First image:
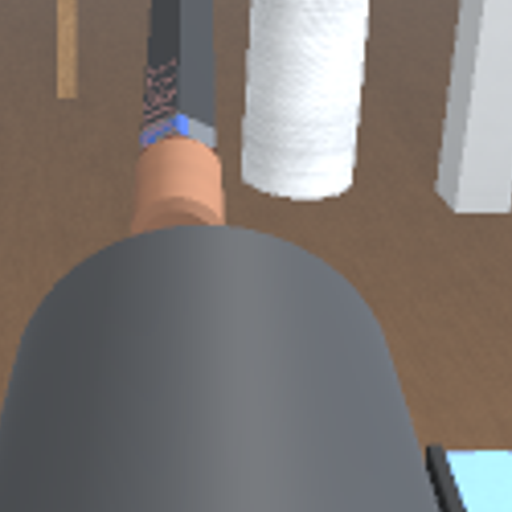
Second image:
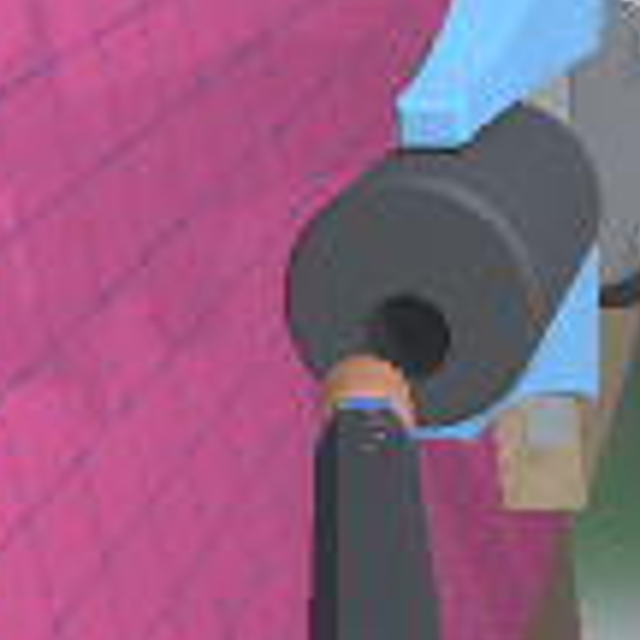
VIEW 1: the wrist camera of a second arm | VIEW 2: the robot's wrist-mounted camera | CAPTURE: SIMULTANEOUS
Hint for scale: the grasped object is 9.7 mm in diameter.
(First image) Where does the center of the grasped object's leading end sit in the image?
(176,239)

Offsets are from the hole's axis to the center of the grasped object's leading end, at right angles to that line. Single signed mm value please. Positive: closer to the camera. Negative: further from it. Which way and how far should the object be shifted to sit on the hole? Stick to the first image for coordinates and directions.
-1.7

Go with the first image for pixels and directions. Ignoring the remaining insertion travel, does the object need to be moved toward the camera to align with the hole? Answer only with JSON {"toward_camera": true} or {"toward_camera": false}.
{"toward_camera": false}

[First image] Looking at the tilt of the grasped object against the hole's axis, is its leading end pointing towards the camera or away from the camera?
Away

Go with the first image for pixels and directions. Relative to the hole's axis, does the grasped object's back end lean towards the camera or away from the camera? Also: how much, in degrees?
Towards, 16°

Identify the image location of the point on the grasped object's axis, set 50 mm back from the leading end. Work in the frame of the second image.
(373,602)

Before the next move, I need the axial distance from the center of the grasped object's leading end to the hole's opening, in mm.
25.7 mm

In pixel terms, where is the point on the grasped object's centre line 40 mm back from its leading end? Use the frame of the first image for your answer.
(181,37)

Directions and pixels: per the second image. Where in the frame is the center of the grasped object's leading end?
(363,398)

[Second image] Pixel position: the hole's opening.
(406,338)

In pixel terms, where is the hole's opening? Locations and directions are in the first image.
(159,391)

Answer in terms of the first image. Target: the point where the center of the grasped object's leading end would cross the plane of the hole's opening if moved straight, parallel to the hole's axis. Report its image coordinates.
(174,374)

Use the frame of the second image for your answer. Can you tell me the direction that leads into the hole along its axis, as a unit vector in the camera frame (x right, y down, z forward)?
[0.30, -0.36, 0.88]

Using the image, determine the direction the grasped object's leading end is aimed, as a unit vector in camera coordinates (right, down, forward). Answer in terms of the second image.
[0.03, -0.34, 0.94]

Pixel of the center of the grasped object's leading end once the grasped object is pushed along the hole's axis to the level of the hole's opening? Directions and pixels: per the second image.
(419,327)

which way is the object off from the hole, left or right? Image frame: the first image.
right

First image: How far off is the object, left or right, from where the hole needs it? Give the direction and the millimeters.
1.2 mm right

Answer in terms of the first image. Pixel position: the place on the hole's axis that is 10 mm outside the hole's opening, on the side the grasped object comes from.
(161,330)

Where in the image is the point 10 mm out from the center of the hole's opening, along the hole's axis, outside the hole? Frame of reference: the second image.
(386,363)
